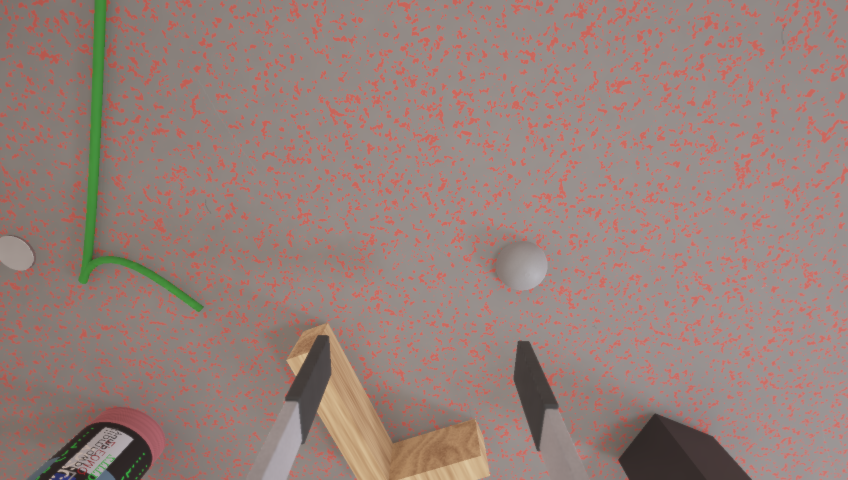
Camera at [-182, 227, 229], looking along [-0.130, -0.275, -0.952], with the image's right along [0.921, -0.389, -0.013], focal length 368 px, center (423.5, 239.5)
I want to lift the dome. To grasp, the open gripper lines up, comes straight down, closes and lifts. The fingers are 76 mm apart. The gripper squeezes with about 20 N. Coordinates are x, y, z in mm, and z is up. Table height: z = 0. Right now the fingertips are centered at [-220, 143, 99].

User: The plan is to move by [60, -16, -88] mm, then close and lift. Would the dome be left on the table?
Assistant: Yes.

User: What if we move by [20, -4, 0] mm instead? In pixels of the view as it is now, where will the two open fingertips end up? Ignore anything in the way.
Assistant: [378, 345] and [564, 351]

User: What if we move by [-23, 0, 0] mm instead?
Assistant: [282, 372] and [463, 377]

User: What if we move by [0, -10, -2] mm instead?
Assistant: [342, 370] and [521, 375]
